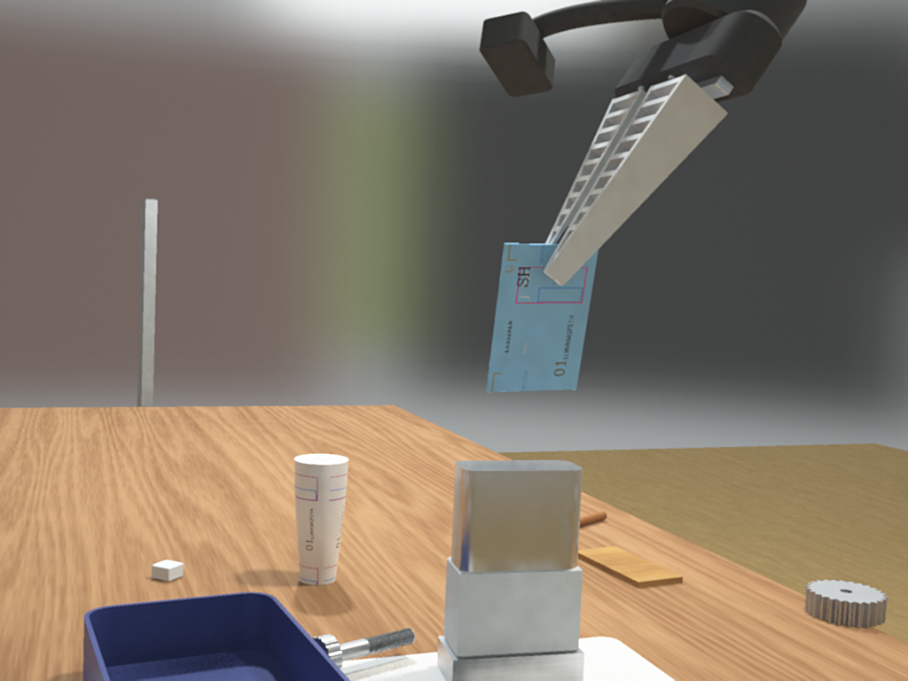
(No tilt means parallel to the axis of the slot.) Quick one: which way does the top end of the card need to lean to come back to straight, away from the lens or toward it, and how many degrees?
Away from the lens, 18°

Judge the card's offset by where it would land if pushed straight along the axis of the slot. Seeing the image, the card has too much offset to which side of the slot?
The right

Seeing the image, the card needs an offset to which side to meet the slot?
The left

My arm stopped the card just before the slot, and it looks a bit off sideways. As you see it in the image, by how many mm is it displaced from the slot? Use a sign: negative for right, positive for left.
-2 mm

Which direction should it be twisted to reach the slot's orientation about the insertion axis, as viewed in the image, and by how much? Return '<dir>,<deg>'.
clockwise,3

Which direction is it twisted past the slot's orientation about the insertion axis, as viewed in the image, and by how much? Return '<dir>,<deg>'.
counterclockwise,3

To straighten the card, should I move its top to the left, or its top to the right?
Top to the left

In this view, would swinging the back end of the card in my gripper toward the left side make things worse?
No
